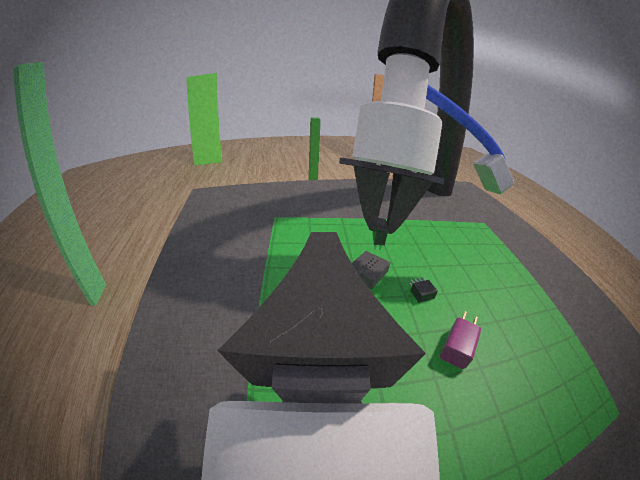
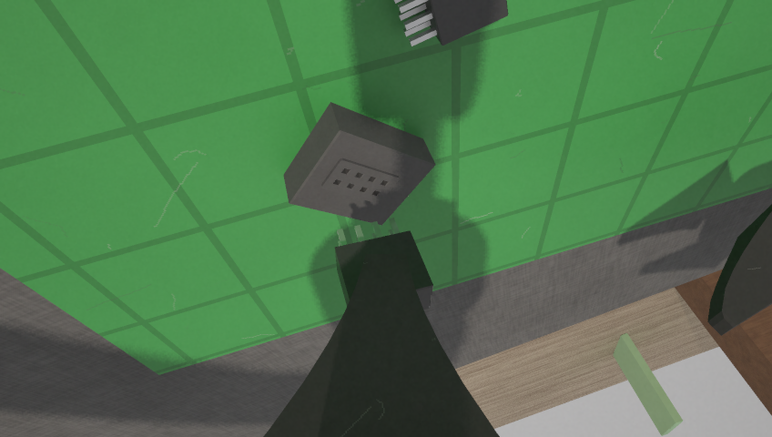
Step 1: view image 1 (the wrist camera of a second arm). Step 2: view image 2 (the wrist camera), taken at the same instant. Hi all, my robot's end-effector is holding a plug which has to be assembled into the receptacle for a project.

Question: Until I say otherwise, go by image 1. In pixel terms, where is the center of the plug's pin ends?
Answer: [376, 245]
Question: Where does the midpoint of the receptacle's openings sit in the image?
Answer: [371, 262]
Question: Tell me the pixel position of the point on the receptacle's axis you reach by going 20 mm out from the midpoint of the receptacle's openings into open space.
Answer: [374, 247]
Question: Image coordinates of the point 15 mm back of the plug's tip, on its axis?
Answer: [379, 233]
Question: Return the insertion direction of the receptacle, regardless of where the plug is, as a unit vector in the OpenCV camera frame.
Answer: [-0.05, 0.82, 0.57]
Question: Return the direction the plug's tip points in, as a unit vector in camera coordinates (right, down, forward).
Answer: [-0.08, 0.81, 0.58]
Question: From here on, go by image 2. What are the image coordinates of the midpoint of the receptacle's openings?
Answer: [361, 183]
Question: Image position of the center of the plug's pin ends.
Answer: [366, 230]
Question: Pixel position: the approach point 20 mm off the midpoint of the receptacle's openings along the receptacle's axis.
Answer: [377, 230]
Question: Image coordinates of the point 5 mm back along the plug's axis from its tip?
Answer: [370, 244]
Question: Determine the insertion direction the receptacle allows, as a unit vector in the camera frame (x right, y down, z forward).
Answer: [-0.27, -0.75, 0.60]
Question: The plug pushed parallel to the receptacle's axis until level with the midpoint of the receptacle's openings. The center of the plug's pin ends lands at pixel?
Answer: [350, 180]
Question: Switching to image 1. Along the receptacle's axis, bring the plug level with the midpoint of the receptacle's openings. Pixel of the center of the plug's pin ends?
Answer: [373, 260]
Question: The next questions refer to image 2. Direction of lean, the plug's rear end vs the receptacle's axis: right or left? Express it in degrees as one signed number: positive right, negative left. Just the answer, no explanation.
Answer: 1
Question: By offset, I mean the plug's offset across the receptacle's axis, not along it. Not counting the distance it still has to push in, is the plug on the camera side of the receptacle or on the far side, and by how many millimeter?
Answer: On the camera side, 3 mm.
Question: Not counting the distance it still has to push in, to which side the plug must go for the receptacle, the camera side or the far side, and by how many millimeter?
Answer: To the far side, 3 mm.
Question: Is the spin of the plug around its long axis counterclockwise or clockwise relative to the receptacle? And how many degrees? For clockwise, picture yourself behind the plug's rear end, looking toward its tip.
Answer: 34° counterclockwise
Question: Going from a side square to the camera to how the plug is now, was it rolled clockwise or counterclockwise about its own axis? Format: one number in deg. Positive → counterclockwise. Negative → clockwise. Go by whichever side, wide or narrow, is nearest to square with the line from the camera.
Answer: -11
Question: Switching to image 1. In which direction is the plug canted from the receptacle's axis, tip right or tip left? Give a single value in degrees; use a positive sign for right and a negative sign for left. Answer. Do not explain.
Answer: -2
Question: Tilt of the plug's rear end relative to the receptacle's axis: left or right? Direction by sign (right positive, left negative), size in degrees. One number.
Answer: 2
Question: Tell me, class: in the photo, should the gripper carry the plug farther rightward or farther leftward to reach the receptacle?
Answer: It should carry it farther leftward.
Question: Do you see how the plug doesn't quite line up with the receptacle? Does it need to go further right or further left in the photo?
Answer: It needs to go further left.
